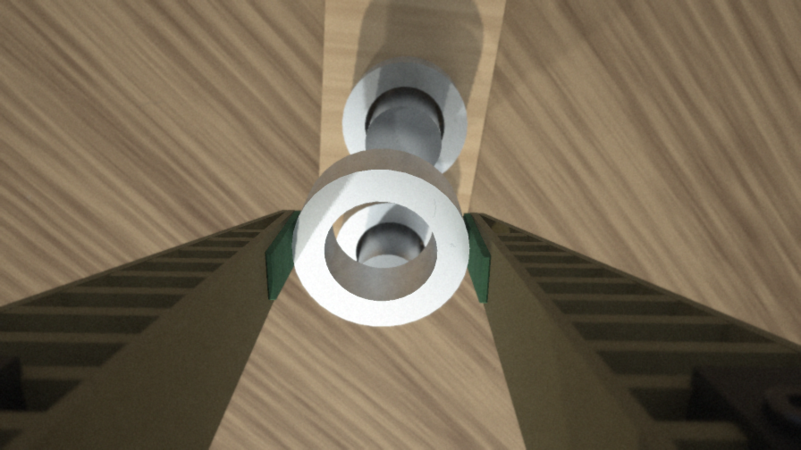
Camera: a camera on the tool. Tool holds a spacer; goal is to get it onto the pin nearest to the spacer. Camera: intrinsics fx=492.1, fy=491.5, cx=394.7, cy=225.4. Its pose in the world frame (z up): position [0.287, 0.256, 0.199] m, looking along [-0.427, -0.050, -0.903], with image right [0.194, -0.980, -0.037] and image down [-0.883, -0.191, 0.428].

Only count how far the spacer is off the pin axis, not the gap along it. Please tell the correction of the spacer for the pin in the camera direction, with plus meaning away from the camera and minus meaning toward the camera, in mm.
-16.7 mm

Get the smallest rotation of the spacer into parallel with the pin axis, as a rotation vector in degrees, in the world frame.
[-2, 0, 0]

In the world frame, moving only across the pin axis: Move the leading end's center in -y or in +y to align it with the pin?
-y

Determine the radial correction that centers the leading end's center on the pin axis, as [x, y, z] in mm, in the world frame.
[16.9, -2.0, 0.0]

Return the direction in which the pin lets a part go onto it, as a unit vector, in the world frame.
[0.00, 0.00, -1.00]

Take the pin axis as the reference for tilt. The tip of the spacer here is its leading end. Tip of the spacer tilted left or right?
Left

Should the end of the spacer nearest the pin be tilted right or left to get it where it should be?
right

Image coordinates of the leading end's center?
(382, 224)

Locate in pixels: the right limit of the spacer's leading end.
(460, 232)

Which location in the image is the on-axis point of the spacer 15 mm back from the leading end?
(381, 248)

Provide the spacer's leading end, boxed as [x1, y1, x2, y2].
[304, 148, 461, 290]

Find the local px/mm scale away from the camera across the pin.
3.0

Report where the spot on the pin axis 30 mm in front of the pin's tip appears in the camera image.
(400, 176)

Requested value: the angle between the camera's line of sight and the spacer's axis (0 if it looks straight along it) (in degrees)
25 deg

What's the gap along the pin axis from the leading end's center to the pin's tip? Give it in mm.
25.6 mm

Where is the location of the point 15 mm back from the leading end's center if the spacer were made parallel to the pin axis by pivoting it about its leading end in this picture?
(379, 248)

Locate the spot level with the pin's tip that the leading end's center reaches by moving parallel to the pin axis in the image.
(387, 191)
